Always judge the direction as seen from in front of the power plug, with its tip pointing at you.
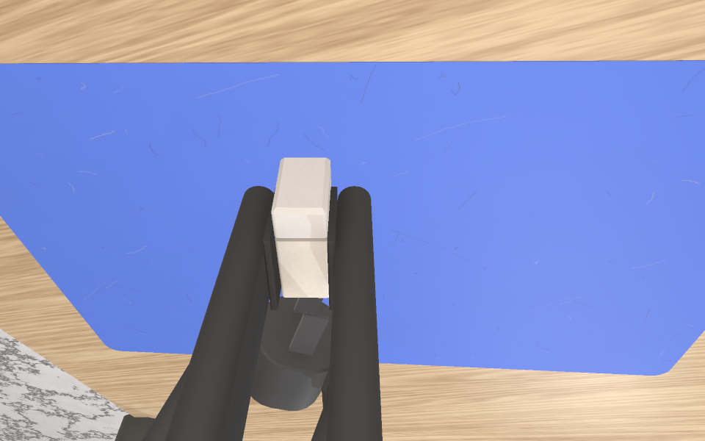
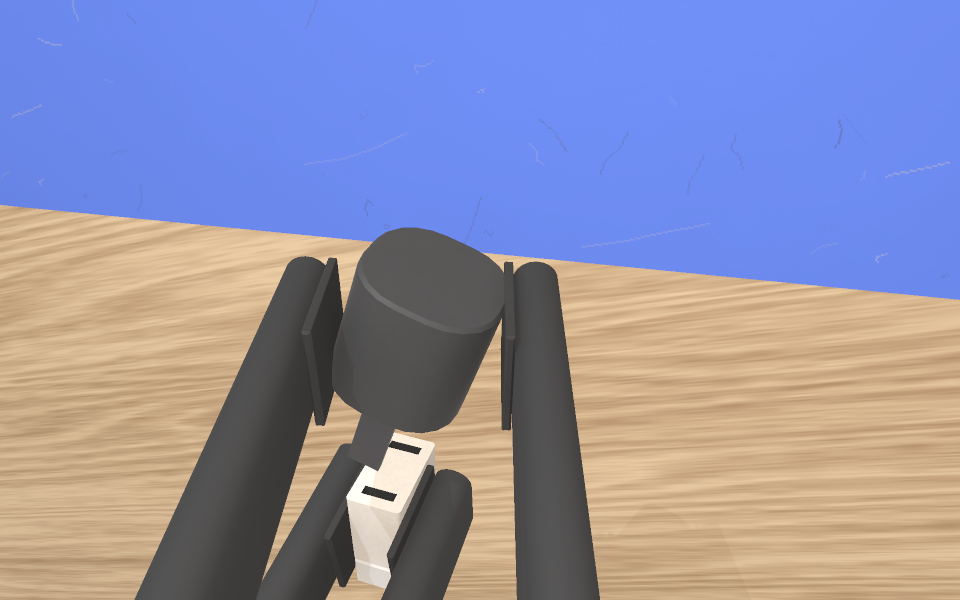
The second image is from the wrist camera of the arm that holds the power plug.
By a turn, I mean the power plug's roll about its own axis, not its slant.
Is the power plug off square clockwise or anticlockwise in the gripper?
Anticlockwise
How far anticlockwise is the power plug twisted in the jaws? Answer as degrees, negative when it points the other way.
16.5
